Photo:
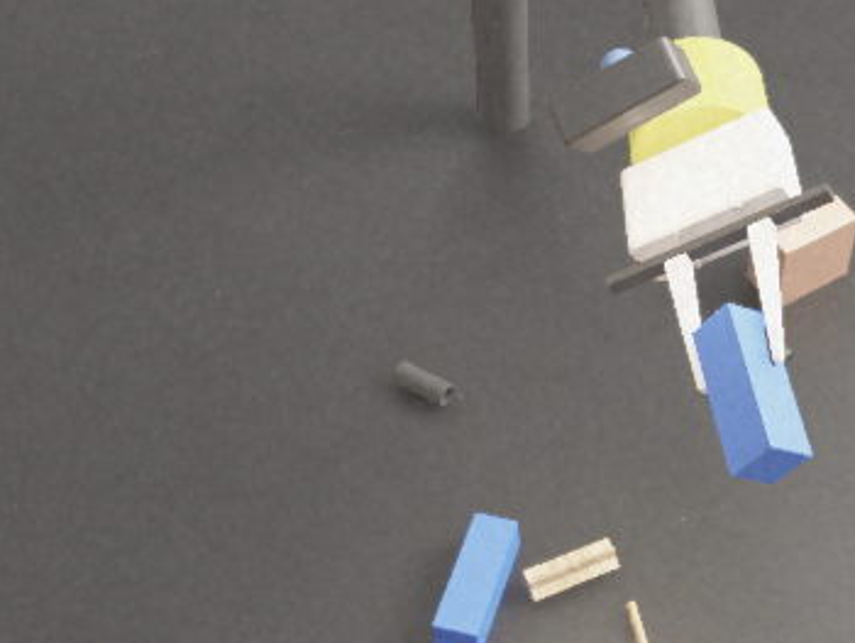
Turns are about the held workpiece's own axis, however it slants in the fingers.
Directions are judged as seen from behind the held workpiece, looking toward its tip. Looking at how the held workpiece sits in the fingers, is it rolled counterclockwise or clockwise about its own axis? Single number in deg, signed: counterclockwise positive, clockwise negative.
-24
